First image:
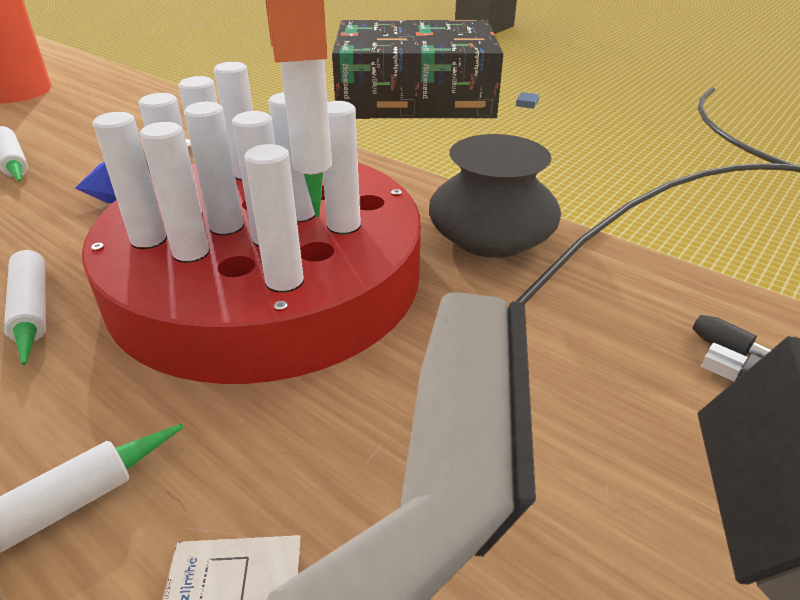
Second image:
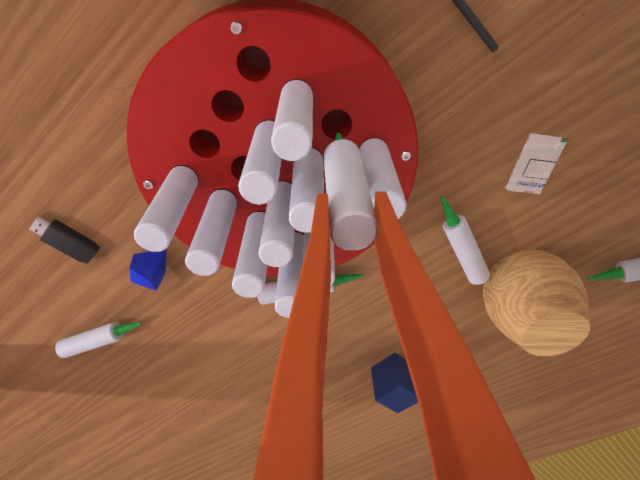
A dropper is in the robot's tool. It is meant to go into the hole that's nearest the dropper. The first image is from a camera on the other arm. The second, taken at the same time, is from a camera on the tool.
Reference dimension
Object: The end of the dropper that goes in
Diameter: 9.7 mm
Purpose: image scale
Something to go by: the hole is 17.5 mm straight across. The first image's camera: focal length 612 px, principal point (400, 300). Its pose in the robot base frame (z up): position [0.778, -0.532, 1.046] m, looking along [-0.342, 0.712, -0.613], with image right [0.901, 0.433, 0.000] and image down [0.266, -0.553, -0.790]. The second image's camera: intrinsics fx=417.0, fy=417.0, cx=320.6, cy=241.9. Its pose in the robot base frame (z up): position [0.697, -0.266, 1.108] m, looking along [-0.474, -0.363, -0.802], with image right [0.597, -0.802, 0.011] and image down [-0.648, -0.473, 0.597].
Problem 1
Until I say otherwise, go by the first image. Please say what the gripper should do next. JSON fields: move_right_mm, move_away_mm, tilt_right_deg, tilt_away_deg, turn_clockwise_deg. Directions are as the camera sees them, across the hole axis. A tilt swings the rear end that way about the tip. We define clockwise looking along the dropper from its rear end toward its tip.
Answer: {"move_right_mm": -2.2, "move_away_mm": 0.0, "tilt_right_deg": 0, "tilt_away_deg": 1, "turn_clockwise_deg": 0}
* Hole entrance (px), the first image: (316, 251)
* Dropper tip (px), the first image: (317, 216)
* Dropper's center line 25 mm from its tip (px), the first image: (312, 166)
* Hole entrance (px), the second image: (336, 124)
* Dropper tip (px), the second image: (338, 134)
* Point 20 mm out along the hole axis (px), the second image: (338, 139)
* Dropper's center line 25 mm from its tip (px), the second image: (341, 155)
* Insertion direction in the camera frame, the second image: [-0.01, -0.60, 0.80]
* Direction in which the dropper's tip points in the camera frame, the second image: [-0.03, -0.60, 0.80]
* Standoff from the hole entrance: 19 mm
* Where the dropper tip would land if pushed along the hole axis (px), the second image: (336, 120)
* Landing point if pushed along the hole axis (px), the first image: (320, 251)

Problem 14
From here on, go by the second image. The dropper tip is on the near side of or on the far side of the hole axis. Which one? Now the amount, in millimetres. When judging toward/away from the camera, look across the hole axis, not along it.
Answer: 2 mm to the near side

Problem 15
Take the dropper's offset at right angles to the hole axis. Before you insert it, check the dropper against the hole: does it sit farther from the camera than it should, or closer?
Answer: Closer
